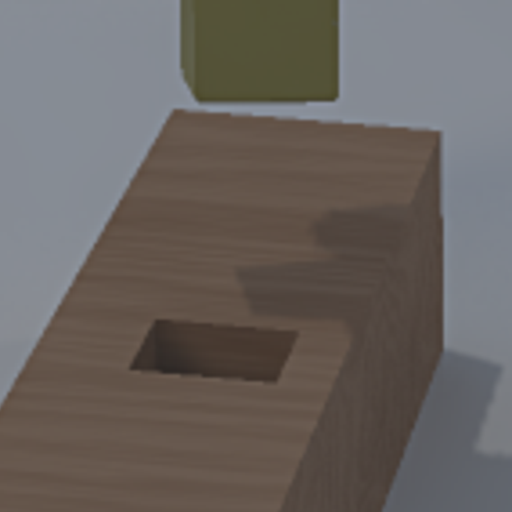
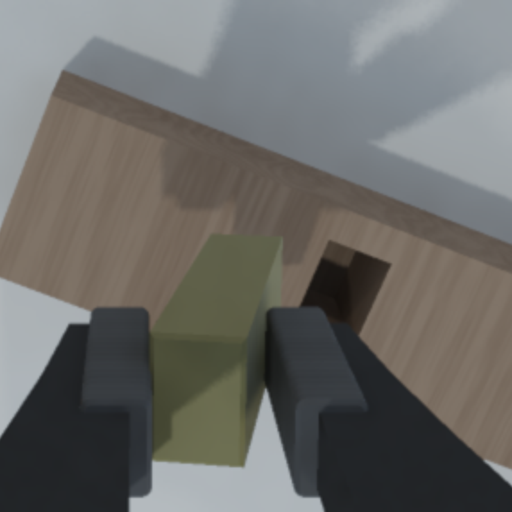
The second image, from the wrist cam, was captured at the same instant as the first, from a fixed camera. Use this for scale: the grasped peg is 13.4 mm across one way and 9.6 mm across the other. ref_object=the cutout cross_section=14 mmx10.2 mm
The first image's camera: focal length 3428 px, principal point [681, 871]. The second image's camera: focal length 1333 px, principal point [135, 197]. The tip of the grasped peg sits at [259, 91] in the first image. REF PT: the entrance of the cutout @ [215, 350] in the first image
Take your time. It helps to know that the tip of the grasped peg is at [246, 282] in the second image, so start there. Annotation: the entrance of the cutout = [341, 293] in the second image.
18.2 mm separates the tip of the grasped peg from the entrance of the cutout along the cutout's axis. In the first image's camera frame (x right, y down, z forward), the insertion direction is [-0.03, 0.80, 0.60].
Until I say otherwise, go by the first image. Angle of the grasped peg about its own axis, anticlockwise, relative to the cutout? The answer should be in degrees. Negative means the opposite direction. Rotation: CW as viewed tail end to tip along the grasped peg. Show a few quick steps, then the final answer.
Across its tip, its midline runs from [193, 92] to [324, 90]
Matched to the cutout, that would run from [194, 85] to [324, 96]
So it's rolled about 21° anticlockwise
Final answer: +21
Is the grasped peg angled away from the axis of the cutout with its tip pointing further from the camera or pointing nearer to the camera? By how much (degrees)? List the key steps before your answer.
If it were straight, the grasped peg would be seen about 66° from end-on
It's seen about 76° from end-on
Its tail end leans 76 - 66 = 10° further from the camera, so its tip points nearer to the camera
Final answer: 10° nearer
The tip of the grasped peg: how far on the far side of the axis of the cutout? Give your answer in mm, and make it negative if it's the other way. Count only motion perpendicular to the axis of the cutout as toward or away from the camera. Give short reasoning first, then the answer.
The first image: tip at [259, 91], cutout at [215, 350]
The second image: tip at [246, 282], cutout at [341, 293]
Let g be the gap along the axis, d the offset away from the first image's camera, and s the offset to the right in the first image
s ≈ 5.4 mm
In the first image it looks 23.8 mm out along the axis: 0.88 g + 0.47 d = 23.8
In the second image it looks -11.2 mm across the axis (right is positive): -0.85 d + 0.52 s = -11.2
Solving: g = 18.2 mm, d = 16.5 mm
Final answer: +16.5
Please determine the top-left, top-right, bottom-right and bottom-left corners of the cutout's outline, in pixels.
[155, 319], [300, 331], [276, 383], [127, 370]
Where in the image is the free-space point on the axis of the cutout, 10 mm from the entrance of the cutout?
[209, 252]
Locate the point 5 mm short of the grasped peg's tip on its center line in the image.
[259, 37]
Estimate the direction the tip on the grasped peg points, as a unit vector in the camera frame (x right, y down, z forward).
[-0.05, 0.89, 0.45]
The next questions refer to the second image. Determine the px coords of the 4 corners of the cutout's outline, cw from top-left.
[329, 239], [391, 263], [354, 346], [292, 322]
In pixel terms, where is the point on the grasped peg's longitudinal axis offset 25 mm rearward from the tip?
[225, 332]
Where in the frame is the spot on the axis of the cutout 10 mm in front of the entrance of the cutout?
[351, 315]
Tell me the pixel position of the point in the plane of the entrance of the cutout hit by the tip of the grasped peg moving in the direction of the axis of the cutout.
[237, 245]
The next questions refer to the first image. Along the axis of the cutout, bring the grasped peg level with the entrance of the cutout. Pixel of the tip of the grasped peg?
[267, 267]
